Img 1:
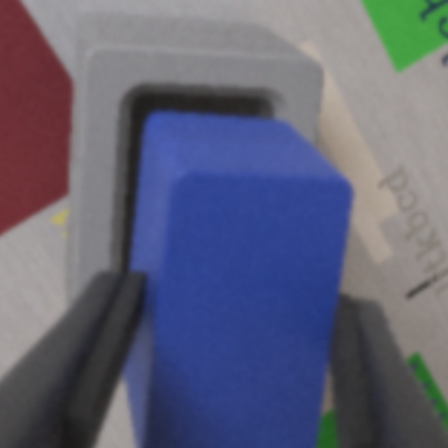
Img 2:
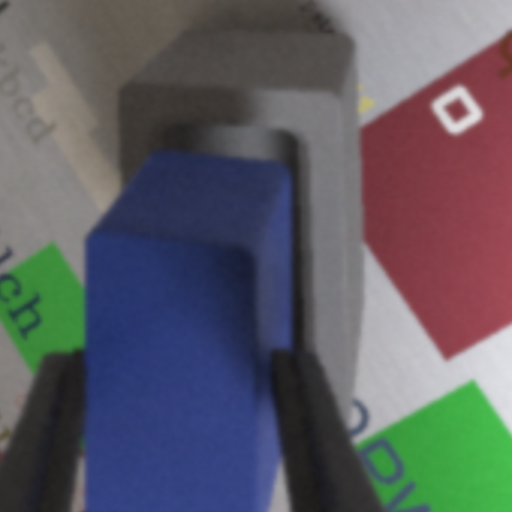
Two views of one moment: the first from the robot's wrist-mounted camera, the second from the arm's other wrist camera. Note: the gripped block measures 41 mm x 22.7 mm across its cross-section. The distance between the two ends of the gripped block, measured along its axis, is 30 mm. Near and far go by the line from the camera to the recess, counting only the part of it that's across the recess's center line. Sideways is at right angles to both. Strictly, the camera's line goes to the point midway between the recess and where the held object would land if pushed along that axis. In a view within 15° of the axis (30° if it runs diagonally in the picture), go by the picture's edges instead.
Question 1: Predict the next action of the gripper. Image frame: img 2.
It's lined up and straight, so slide it straight in.

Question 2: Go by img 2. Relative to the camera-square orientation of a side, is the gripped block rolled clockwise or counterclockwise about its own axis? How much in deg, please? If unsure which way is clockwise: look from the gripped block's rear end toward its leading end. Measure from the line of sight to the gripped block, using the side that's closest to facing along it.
counterclockwise, 23°
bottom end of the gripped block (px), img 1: [207, 245]
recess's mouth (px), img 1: [197, 222]
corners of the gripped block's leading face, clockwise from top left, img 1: [145, 109], [295, 120], [262, 366], [119, 370]
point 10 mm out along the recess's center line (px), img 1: [207, 244]
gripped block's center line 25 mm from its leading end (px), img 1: [239, 317]
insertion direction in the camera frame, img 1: [-0.31, -0.23, 0.92]
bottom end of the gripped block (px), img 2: [217, 285]
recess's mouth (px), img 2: [230, 255]
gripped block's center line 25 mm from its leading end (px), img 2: [177, 378]
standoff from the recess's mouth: 10 mm
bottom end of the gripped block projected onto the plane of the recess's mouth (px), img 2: [230, 255]
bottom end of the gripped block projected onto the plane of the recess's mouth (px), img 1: [197, 222]
